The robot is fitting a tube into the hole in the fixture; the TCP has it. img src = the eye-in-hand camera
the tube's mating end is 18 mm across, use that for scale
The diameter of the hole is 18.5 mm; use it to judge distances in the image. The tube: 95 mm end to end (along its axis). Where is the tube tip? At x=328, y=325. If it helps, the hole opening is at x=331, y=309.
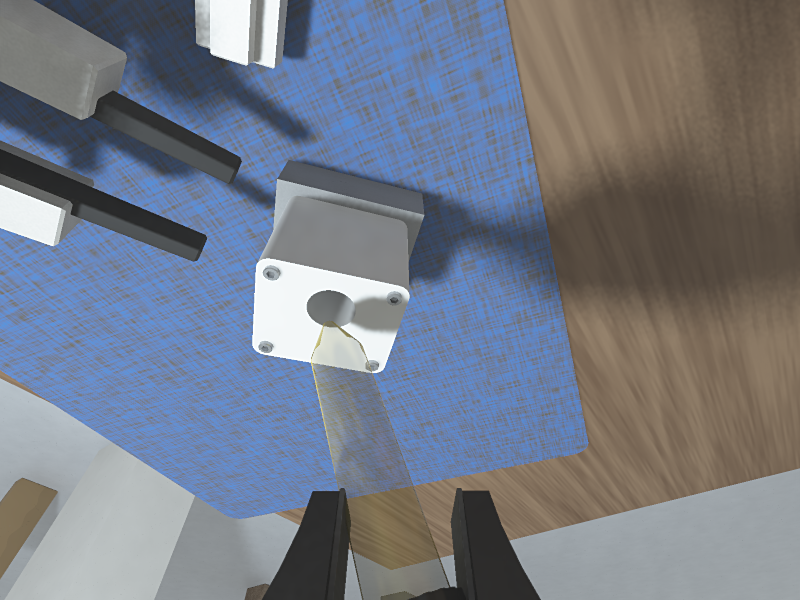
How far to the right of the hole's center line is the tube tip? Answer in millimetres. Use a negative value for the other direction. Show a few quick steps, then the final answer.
Tip at x=328, y=325, hole at x=331, y=309
Gap along the axis ≈ 7.3 mm
Pushed straight in, it lands at x=331, y=312
Its miss has a component of 0.9 px right
Scale that way ≈ 2.68 px/mm
Offset = 0.9 / 2.68 = 0.3 mm
Answer: +0.3
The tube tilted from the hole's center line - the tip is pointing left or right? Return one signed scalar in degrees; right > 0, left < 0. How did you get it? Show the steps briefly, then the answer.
Tip at x=328, y=325
50 mm back along its center line: x=363, y=444
If it were straight, that would be at x=303, y=452
The difference has a component of 57.1 px right
At about 3.71 px/mm, that's 57.1 / 3.71 = 15.4 mm
Its tail end leans asin(15.4 / 50) = 18° that way, so its tip points left
Answer: -18
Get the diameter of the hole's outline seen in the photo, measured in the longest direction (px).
50 px
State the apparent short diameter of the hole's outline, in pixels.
37 px
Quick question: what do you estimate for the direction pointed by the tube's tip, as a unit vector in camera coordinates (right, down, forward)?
[-0.32, -0.60, 0.73]
